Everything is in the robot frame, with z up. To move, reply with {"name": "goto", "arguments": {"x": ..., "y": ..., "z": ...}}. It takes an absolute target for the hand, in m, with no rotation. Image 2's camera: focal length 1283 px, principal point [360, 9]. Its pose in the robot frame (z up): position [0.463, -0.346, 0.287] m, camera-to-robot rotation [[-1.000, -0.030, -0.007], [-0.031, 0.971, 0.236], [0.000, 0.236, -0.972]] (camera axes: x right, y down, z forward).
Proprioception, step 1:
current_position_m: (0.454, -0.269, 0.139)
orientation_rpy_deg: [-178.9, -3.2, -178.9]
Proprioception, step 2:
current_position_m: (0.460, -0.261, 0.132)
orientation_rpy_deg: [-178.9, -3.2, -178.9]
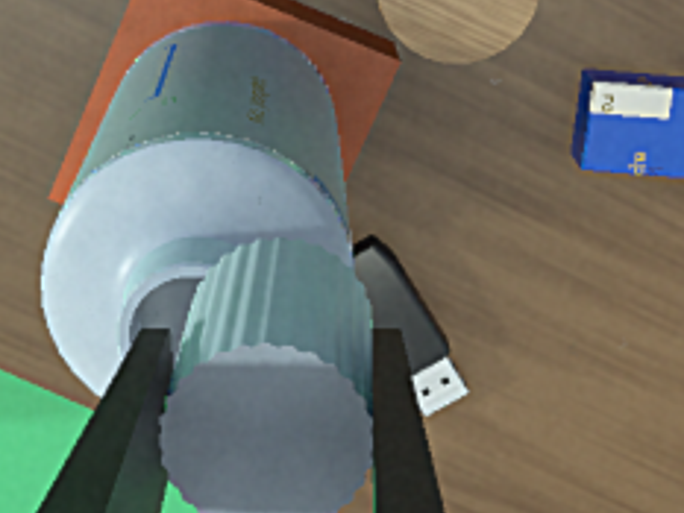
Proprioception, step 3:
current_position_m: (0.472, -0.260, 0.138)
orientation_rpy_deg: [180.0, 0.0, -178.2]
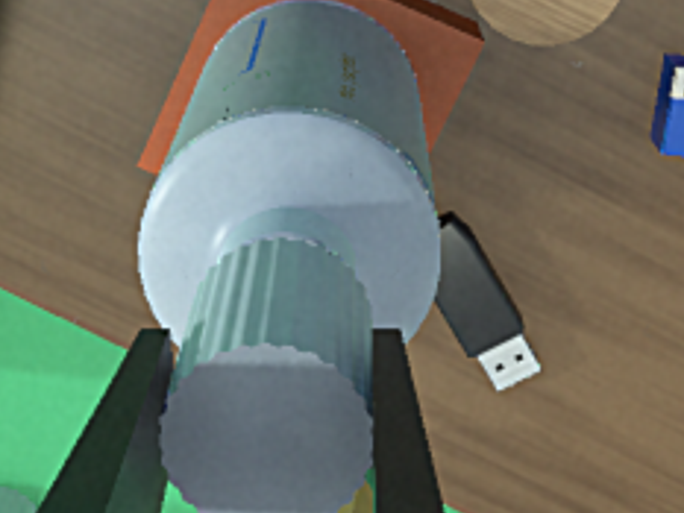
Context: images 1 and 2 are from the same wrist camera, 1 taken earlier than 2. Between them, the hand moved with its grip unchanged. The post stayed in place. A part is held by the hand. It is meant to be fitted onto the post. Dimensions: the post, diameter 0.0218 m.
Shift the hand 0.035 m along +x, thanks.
{"name": "goto", "arguments": {"x": 0.507, "y": -0.260, "z": 0.138}}
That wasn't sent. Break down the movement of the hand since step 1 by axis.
(0.018, 0.009, -0.001)
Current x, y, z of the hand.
(0.472, -0.260, 0.138)
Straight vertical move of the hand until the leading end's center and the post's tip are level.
{"name": "goto", "arguments": {"x": 0.472, "y": -0.260, "z": 0.131}}
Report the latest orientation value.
[180.0, 0.0, -178.2]
